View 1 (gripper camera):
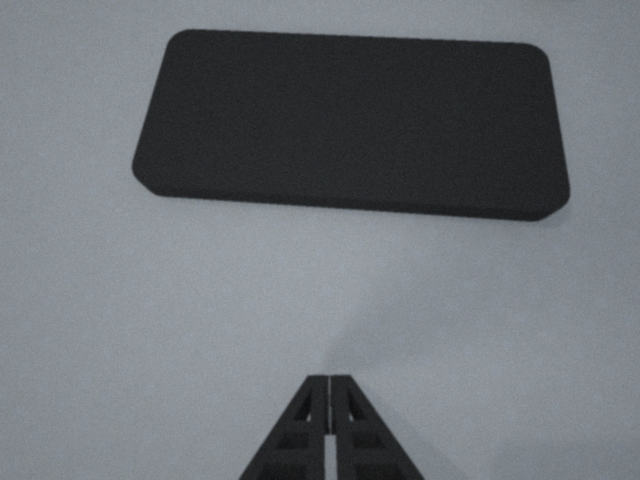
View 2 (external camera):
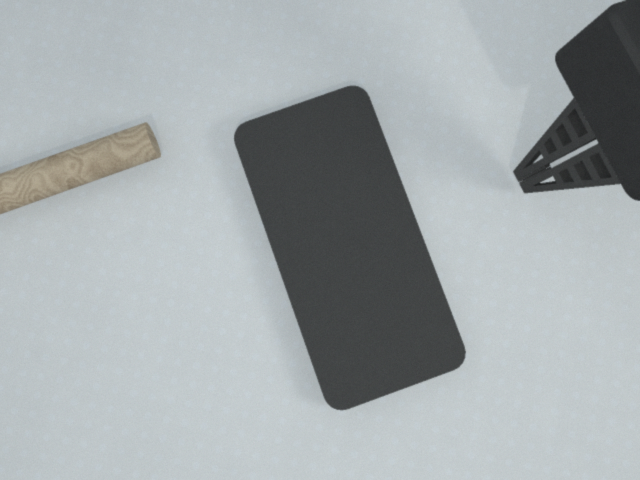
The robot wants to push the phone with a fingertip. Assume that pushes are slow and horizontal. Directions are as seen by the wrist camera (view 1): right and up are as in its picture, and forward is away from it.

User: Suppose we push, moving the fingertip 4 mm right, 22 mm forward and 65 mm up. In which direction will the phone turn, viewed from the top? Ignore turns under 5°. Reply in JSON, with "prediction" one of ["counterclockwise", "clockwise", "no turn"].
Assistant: {"prediction": "no turn"}
